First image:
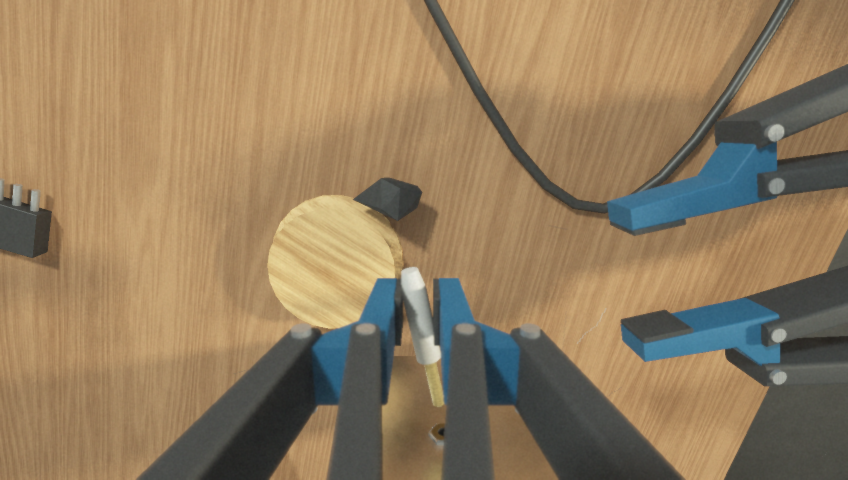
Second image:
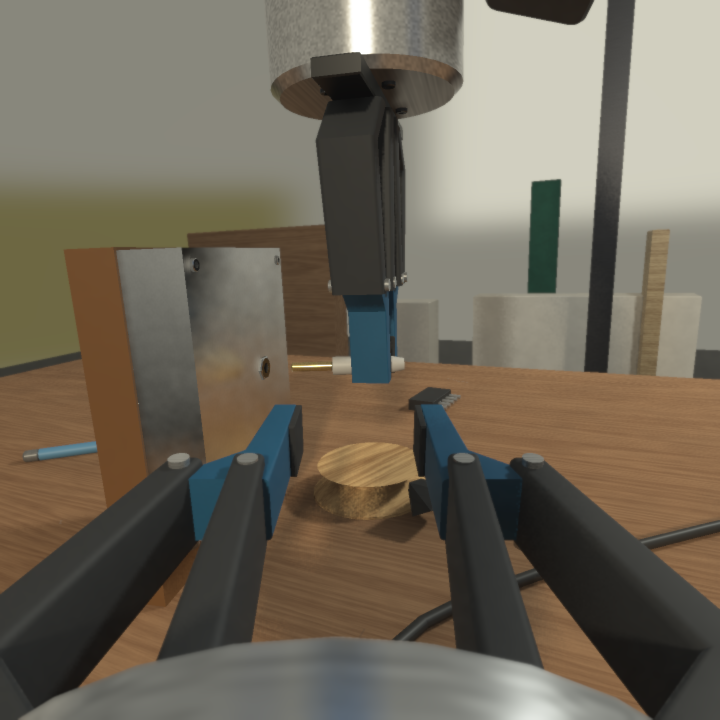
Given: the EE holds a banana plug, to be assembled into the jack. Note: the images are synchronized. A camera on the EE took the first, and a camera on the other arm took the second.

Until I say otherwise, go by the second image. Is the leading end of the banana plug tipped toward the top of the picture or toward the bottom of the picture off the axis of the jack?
Down

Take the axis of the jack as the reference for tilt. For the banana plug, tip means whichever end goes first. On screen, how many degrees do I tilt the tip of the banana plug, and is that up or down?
2°, up

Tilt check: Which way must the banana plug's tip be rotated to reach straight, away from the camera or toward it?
The tip must be rotated 11° away from the camera.

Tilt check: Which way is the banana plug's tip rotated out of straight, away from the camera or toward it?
The tip is rotated 11° toward the camera.

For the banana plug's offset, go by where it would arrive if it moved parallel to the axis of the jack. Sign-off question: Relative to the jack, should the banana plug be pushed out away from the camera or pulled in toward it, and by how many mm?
In toward the camera, 1.8 mm

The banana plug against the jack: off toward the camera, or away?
away

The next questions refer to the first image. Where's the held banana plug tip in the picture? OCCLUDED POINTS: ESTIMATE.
(439, 404)

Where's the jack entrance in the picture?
(444, 431)

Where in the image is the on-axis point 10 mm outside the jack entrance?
(444, 406)

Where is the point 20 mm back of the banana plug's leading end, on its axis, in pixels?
(427, 352)

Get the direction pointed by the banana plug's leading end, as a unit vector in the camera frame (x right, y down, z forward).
[0.20, 0.94, 0.28]

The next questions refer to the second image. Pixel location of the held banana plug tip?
(291, 367)

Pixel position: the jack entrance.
(266, 367)

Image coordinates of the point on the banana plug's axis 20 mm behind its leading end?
(337, 365)

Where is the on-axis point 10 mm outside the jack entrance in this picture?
(287, 368)

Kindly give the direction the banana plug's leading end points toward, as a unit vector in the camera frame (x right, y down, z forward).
[-1.00, 0.03, 0.01]

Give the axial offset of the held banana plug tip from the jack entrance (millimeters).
11.1 mm

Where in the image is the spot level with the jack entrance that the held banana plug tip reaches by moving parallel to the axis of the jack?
(267, 366)

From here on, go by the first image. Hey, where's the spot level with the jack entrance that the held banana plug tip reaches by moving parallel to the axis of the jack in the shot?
(438, 431)

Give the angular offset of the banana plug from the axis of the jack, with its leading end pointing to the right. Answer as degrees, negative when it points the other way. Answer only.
11

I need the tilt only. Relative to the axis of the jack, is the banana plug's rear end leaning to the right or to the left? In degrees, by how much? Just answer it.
Left, 11°
